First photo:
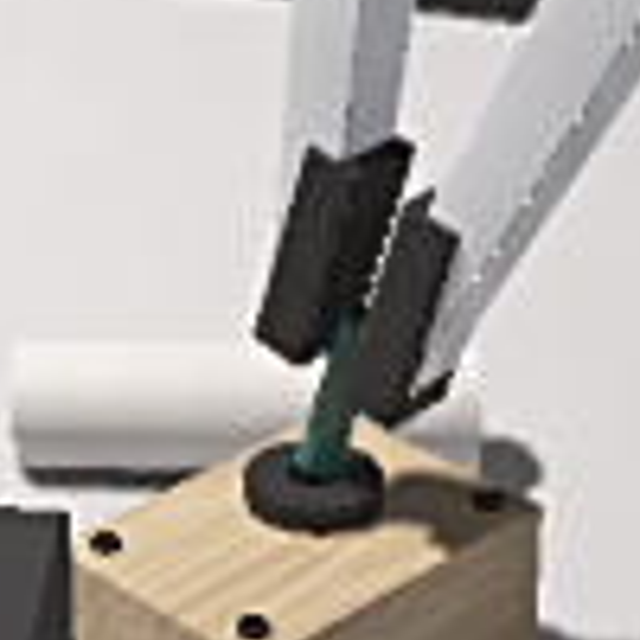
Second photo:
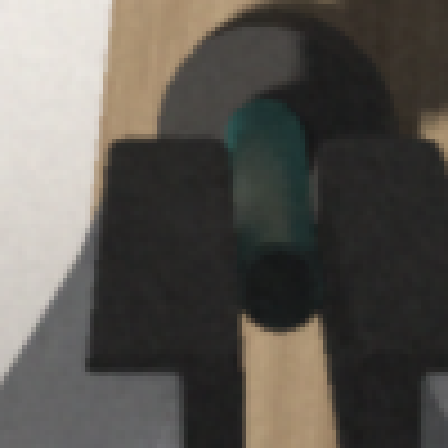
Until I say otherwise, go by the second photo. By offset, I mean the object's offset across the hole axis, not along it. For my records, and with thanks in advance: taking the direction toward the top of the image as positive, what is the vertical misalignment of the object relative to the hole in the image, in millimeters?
+1.2 mm

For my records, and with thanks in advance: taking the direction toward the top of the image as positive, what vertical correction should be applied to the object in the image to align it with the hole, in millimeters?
-1.2 mm

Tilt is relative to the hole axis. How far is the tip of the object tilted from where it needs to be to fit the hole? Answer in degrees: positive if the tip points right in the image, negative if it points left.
-17°

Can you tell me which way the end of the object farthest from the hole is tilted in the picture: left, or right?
Right

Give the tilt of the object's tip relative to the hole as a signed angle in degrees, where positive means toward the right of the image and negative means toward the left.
-17°
